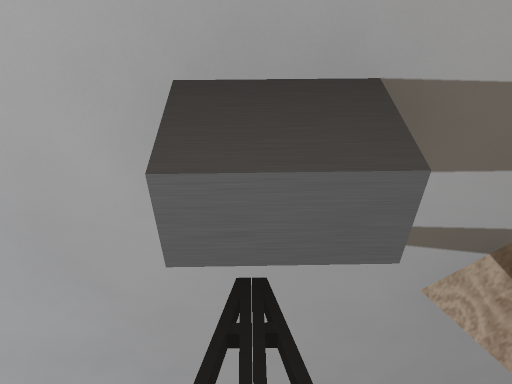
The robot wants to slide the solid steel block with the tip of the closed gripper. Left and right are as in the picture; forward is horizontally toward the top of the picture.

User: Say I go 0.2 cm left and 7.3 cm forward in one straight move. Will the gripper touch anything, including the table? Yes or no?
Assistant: Yes
